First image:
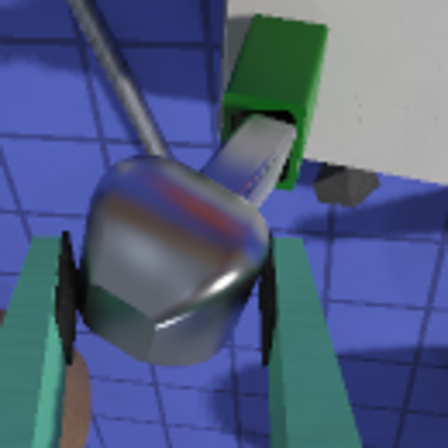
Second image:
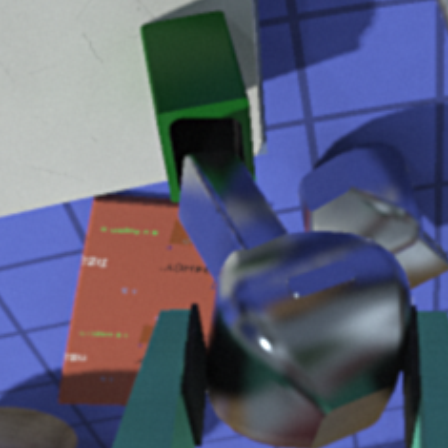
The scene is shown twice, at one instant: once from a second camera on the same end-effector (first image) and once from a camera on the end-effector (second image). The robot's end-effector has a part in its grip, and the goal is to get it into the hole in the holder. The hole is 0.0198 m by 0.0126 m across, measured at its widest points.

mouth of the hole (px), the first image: (260, 144)
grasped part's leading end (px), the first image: (264, 146)
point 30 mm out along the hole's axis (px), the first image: (227, 251)
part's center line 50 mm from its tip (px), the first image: (130, 309)
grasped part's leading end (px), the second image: (206, 180)
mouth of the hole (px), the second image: (208, 152)
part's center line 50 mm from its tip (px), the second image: (341, 400)
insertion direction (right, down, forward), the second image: [-0.23, -0.85, 0.47]
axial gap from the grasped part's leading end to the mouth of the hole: 3.8 mm
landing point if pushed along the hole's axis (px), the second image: (203, 165)
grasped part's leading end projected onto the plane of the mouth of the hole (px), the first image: (267, 134)

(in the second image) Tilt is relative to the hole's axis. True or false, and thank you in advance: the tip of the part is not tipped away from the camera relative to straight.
True

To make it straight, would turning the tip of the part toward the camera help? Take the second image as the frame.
No

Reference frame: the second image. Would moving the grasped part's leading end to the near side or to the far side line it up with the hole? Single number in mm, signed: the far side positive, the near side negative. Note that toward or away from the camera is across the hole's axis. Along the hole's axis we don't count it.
-3.0

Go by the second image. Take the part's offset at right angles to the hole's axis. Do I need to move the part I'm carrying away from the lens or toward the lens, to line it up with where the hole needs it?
I need to move it toward the lens.

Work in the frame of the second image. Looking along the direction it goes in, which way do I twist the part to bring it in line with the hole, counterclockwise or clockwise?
Twist it 11.1° counterclockwise.

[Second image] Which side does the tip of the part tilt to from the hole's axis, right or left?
left

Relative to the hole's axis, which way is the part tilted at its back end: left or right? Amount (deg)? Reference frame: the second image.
right, 15.1°
